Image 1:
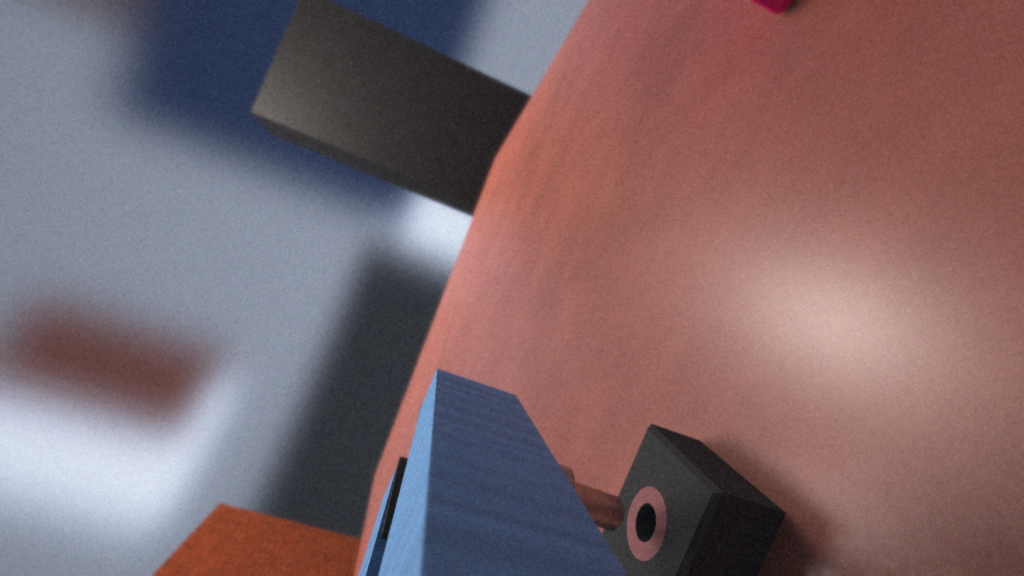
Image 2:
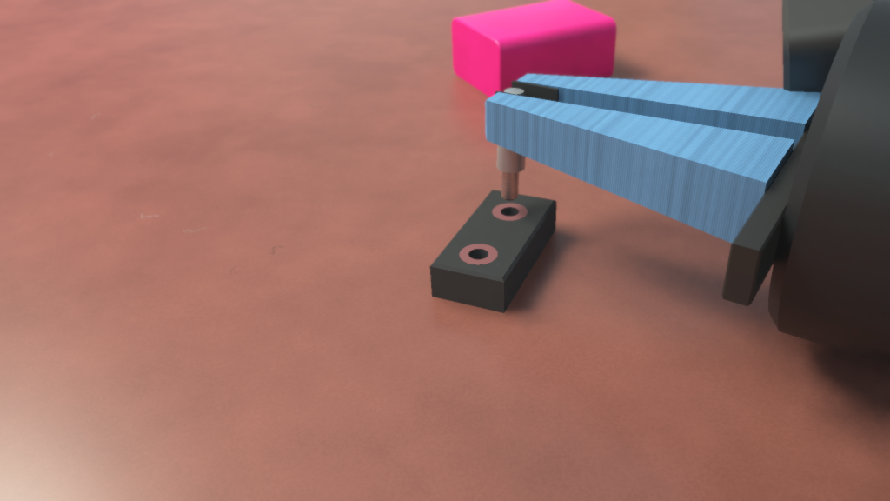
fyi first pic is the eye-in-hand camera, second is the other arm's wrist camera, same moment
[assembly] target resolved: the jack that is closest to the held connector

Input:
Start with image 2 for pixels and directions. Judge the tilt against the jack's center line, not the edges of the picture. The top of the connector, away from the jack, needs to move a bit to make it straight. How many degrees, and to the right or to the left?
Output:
2° to the left
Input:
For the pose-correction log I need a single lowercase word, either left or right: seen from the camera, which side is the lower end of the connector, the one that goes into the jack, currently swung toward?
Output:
left
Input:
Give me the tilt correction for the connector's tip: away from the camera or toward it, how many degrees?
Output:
Away from the camera, 2°
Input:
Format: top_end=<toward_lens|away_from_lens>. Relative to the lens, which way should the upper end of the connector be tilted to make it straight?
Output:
top_end=toward_lens
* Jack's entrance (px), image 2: [509, 211]
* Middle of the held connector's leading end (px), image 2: [509, 197]
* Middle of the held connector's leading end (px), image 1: [618, 514]
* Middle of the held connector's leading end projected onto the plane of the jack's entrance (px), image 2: [509, 211]
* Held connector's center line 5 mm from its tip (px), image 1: [592, 506]
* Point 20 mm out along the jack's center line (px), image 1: [538, 490]
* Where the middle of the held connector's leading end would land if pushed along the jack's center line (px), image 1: [645, 523]
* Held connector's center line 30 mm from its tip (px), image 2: [513, 110]
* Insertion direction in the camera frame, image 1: [0.92, 0.35, 0.19]
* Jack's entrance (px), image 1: [645, 522]
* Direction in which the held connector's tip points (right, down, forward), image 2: [0.00, 0.86, 0.51]
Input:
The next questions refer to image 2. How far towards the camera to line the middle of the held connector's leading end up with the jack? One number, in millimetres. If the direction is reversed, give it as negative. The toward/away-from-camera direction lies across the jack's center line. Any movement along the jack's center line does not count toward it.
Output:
-0.1
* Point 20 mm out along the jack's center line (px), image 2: [509, 156]
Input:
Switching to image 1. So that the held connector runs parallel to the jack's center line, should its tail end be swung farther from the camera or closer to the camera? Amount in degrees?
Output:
Farther, 2°
